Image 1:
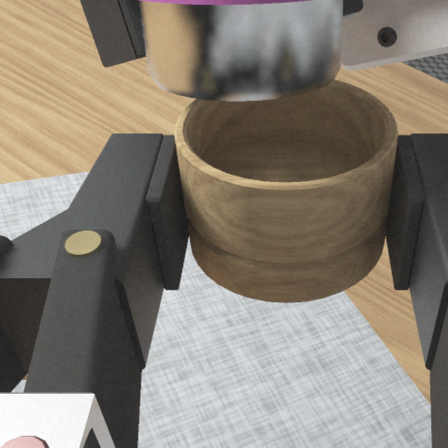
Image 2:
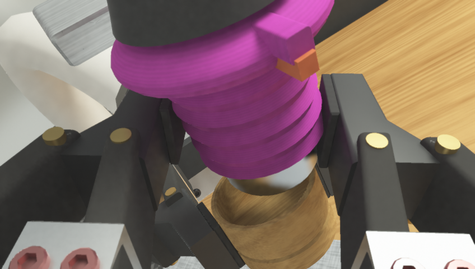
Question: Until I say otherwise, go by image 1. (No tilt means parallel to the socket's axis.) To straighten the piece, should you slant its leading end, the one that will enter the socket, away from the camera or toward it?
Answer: away
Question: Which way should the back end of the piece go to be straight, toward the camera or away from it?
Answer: Toward the camera, by 11°.
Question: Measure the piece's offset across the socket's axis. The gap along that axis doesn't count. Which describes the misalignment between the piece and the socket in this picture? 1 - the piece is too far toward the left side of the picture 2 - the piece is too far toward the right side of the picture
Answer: 1
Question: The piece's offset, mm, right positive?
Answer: -6.4 mm
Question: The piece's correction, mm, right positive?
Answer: 6.4 mm
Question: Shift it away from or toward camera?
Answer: Toward
